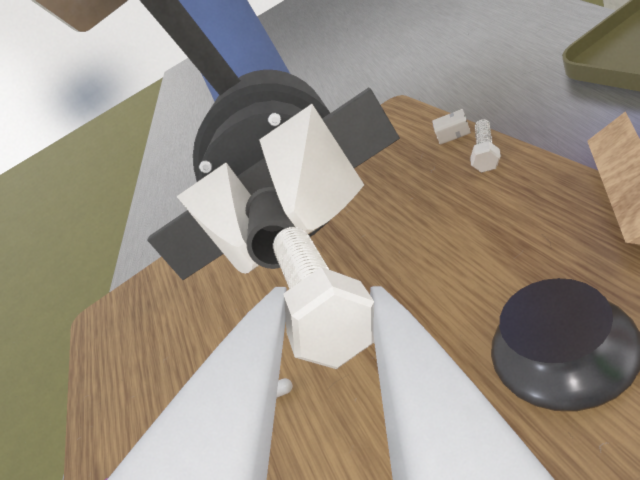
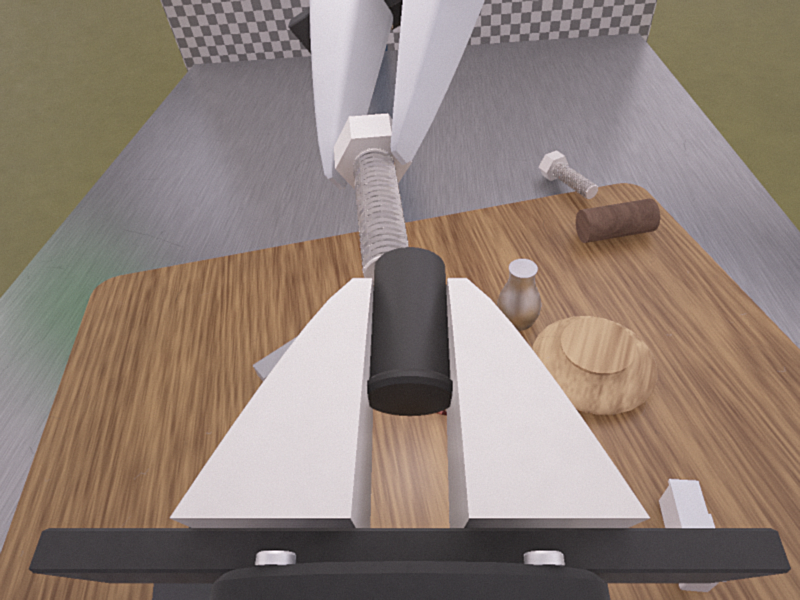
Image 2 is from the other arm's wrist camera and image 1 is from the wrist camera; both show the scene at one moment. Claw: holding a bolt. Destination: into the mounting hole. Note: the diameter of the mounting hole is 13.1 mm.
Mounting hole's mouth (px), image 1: x=273, y=245
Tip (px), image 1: x=291, y=244
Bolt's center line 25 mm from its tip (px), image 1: x=309, y=280
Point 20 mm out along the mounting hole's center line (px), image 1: x=273, y=274
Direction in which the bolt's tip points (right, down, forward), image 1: [-0.24, -0.37, 0.90]
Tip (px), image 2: x=388, y=273
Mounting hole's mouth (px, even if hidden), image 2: x=409, y=269
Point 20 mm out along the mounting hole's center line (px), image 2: x=409, y=204
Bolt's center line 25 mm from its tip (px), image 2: x=378, y=200
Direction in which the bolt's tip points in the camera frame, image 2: [0.13, 0.80, -0.59]
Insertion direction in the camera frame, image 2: [0.00, 0.85, -0.53]
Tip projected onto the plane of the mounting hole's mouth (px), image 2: x=388, y=276
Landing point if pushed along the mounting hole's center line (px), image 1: x=291, y=243

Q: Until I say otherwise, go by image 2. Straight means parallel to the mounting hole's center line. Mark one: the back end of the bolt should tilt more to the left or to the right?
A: right

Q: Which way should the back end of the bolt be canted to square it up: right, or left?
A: It should be canted right.

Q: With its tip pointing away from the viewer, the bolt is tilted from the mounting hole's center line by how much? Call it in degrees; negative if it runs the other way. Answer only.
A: -5

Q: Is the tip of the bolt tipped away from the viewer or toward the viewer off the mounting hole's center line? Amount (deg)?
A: 5 degrees toward

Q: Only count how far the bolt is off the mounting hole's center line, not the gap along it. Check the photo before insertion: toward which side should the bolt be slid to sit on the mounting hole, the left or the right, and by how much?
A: The right, 5.0 mm

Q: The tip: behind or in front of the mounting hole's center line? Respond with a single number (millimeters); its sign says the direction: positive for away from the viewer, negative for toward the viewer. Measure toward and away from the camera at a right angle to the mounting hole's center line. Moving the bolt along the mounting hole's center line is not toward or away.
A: 2.9

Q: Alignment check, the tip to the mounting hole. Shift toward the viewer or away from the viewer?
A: Toward
